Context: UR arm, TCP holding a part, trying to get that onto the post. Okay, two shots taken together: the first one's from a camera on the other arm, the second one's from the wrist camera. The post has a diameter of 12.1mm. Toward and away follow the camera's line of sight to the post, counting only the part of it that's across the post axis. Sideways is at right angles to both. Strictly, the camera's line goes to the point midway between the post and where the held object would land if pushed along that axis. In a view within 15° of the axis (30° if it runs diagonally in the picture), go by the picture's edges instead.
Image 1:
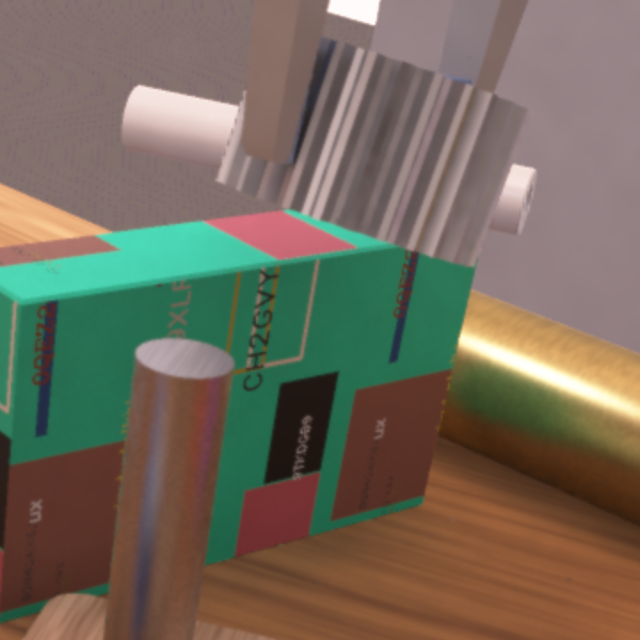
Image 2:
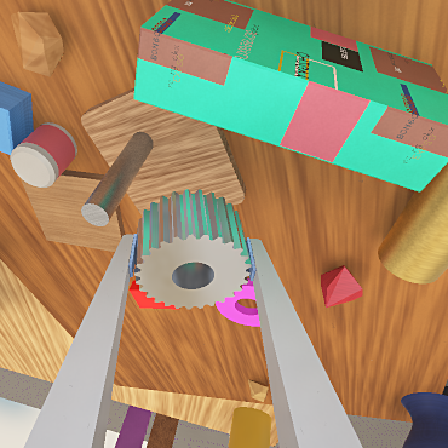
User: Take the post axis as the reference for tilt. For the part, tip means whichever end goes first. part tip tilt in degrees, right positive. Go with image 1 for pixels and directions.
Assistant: -10.0
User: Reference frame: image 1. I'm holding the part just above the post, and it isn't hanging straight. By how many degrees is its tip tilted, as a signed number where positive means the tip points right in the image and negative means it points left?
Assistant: -10.0°
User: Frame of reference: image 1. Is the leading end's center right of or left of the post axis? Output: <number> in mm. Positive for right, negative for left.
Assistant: 18
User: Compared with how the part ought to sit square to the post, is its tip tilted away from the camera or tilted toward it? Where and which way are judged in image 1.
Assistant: Toward it
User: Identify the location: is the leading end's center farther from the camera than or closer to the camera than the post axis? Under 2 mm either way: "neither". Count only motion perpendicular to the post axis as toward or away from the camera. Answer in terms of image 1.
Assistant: Farther
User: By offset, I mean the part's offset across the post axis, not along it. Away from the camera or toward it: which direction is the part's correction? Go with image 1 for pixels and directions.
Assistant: Toward the camera.
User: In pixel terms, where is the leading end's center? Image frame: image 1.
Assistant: [344, 222]
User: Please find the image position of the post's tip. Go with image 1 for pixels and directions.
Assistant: [185, 358]
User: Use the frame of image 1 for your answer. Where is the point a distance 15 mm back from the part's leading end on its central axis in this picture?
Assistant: [382, 114]
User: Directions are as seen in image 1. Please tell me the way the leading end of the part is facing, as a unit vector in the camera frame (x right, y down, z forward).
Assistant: [-0.30, 0.90, 0.31]
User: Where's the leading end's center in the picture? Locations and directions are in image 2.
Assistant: [189, 231]
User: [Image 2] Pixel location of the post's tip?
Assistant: [95, 215]
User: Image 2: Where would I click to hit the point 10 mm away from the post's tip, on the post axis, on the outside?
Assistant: [84, 231]
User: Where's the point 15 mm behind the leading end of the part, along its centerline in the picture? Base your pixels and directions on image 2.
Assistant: [191, 262]
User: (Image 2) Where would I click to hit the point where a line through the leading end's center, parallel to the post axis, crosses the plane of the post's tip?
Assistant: [193, 217]
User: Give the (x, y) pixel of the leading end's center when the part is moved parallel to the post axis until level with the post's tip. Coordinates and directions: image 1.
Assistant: [335, 274]
